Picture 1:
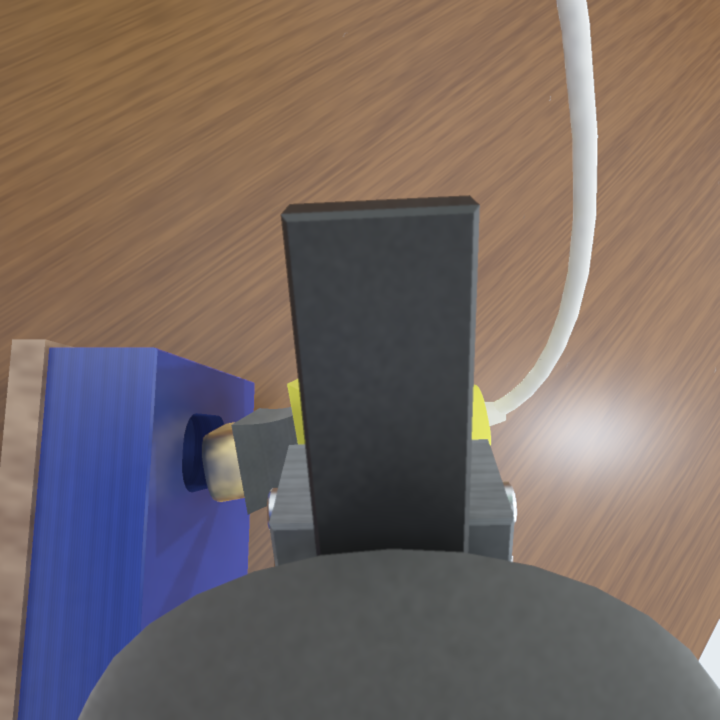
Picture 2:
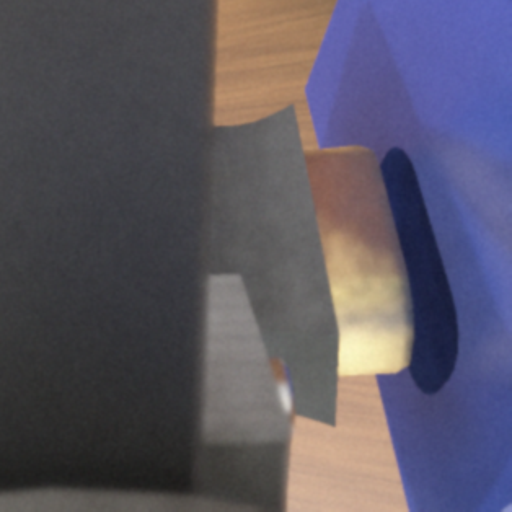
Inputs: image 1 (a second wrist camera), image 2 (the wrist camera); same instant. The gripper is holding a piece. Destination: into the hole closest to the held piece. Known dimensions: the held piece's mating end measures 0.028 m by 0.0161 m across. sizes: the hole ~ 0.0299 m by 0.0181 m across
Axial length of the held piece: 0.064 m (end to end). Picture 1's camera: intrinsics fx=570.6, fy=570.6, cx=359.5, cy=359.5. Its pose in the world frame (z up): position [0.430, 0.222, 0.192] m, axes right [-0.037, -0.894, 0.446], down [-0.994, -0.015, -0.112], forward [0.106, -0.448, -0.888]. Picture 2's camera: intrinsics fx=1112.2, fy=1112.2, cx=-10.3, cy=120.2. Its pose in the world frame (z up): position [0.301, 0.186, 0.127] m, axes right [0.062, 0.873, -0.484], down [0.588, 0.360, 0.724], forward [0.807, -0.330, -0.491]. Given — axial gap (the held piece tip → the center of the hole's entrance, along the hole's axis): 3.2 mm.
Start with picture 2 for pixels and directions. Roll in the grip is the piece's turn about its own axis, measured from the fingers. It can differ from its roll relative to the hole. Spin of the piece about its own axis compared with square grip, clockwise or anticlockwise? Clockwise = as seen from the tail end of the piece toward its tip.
Clockwise

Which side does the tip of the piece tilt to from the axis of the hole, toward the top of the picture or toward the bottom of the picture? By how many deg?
2° up

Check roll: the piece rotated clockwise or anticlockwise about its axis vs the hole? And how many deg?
9° anticlockwise

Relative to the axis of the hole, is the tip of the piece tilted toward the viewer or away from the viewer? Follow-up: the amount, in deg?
11° toward

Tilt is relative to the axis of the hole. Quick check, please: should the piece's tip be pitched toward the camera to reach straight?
No

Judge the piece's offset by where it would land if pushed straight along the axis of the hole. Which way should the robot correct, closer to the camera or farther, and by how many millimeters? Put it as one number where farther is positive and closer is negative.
+2 mm
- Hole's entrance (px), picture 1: (206, 451)
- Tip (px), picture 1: (219, 461)
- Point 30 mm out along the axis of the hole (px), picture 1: (328, 453)
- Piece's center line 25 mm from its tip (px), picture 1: (320, 443)
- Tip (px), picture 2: (387, 253)
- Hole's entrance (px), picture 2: (410, 267)
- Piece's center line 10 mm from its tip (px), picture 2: (302, 260)
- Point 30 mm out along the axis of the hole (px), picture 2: (163, 277)
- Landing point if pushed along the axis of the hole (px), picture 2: (414, 252)
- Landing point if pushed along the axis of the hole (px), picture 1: (207, 461)
